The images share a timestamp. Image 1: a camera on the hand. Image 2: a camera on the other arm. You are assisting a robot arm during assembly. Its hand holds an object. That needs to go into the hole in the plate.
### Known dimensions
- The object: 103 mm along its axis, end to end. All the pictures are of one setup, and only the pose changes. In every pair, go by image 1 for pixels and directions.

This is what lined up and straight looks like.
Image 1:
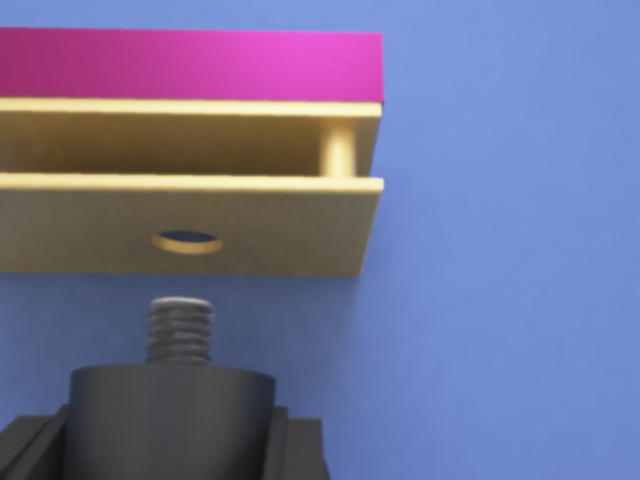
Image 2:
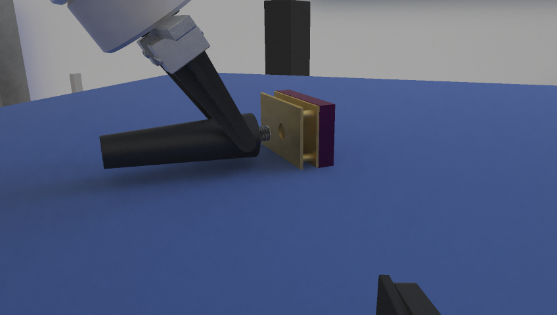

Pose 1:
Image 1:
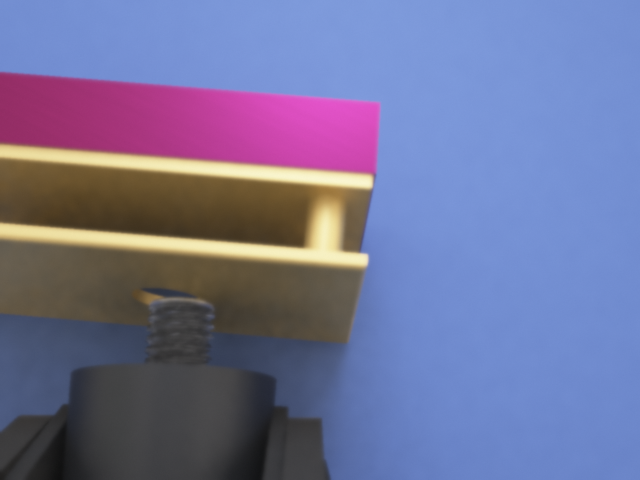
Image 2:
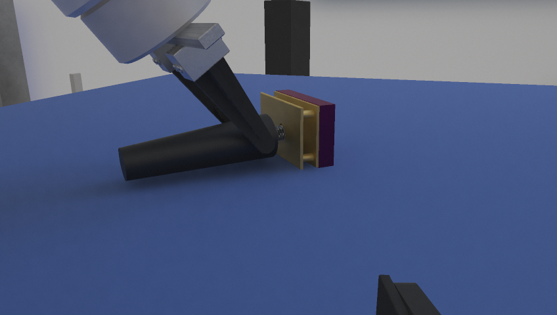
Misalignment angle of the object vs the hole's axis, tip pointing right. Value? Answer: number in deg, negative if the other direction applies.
-5

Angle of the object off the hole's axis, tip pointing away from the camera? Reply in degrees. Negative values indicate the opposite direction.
-2

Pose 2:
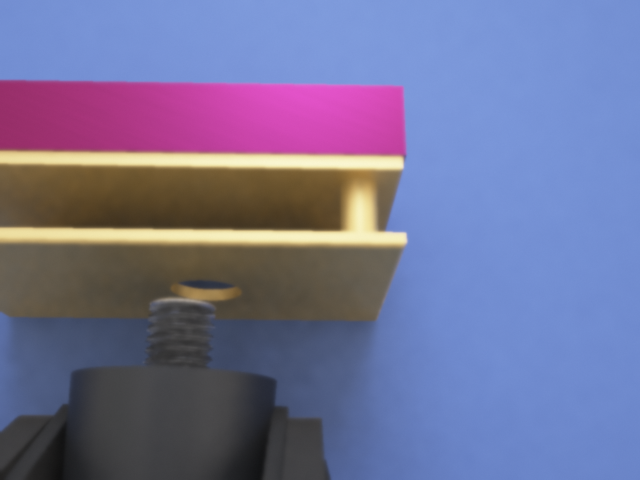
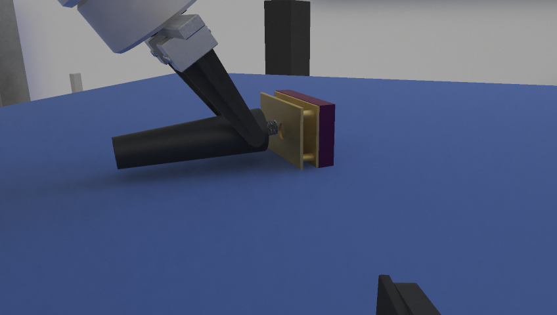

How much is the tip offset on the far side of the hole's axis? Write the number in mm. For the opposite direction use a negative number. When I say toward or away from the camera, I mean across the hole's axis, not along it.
-2

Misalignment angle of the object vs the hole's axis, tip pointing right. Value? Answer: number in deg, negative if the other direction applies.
0

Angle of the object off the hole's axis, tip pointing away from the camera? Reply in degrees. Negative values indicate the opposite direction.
-3

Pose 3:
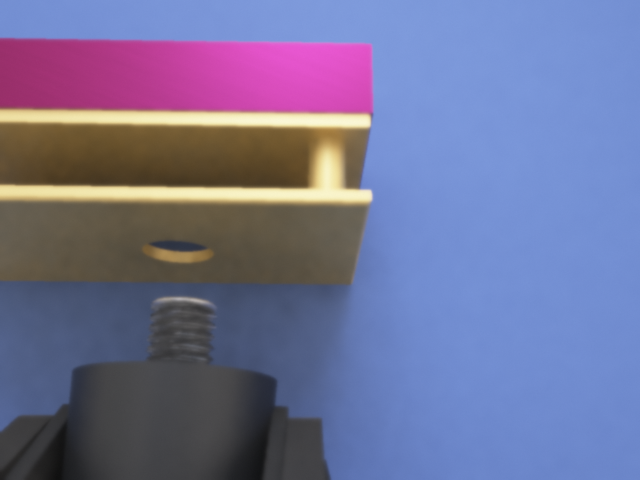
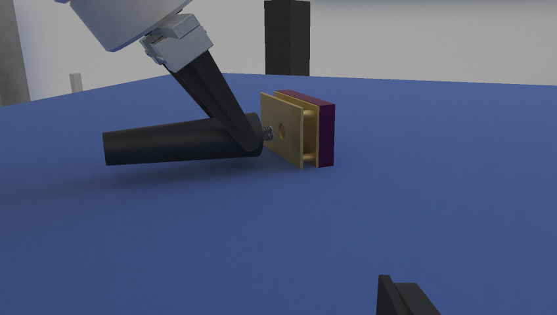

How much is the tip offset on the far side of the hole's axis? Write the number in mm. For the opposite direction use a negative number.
-1

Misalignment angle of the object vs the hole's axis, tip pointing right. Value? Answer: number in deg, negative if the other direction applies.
1

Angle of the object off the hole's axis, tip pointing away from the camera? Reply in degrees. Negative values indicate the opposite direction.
1

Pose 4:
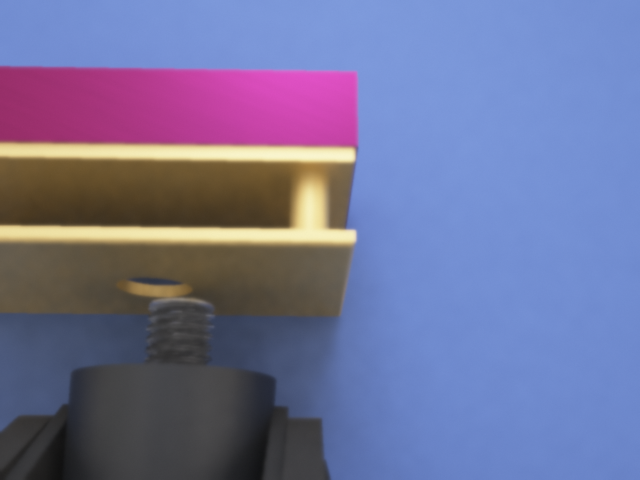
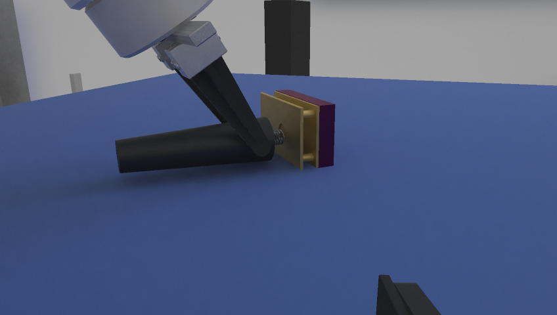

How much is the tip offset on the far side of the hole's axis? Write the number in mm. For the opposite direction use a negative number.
2

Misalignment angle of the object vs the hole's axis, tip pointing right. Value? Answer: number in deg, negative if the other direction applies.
0

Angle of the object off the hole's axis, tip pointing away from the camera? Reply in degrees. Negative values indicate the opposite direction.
0
